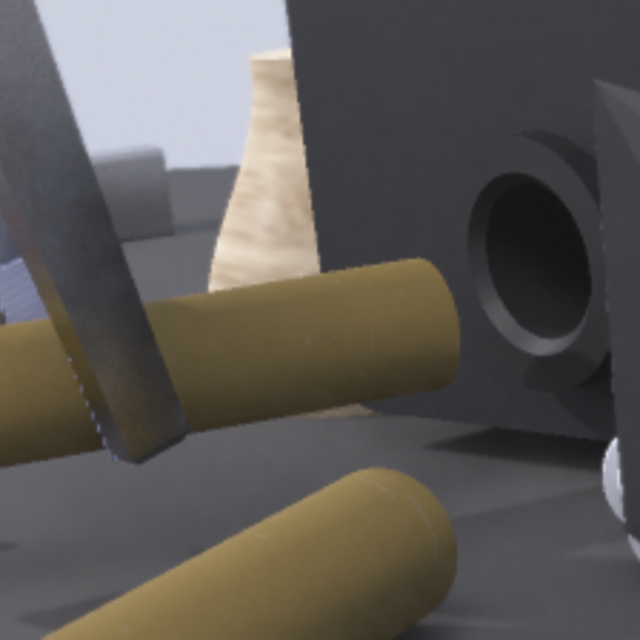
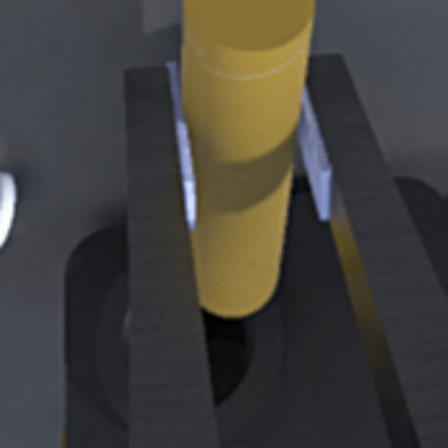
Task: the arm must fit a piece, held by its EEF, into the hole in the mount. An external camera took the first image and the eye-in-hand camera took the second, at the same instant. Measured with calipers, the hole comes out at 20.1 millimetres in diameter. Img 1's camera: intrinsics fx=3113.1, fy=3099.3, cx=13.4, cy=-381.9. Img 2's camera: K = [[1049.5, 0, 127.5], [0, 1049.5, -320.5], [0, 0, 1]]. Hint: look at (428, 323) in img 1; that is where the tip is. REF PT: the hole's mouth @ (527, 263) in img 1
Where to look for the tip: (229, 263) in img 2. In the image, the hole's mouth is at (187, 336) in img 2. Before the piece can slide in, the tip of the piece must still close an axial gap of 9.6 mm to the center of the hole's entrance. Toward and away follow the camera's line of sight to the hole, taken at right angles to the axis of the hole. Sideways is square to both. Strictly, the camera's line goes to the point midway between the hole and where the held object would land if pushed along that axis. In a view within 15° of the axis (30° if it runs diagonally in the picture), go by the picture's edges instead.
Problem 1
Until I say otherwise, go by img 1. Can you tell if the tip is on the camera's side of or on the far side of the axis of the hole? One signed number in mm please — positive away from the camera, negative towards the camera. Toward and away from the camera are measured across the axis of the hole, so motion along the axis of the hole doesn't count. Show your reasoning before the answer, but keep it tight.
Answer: Img 1: tip at (428, 323), hole at (527, 263)
Img 2: tip at (229, 263), hole at (187, 336)
Let g be the gap along the axis, d the offset away from img 1's camera, and s the offset downward in img 1
s ≈ 4.5 mm
In img 1 it looks 14.3 mm out along the axis: 0.77 g + 0.64 d = 14.3
In img 2 it looks 11.5 mm across the axis (right is positive): 0.99 d + 0.17 s = 11.5
Solving: g = 9.6 mm, d = 10.8 mm
=> 10.8
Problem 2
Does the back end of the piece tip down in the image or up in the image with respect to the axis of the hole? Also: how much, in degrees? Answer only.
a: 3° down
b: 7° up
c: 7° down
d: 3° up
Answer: d
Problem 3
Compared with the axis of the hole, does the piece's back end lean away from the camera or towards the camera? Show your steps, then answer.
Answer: If it were straight, the piece would be seen about 52° from end-on
It's seen about 63° from end-on
Its back end leans 63 - 52 = 11° away from the camera, so its tip points towards the camera
=> Away
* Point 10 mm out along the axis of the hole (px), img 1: (468, 277)
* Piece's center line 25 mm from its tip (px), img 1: (254, 353)
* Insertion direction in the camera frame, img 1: [0.84, -0.06, 0.54]
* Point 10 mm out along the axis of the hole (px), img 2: (176, 312)
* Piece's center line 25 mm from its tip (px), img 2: (234, 192)
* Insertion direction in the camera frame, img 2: [0.22, 0.77, 0.59]
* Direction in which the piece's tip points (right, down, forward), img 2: [0.03, 0.79, 0.61]
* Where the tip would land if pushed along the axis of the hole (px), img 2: (238, 287)
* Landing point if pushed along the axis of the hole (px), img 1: (484, 310)
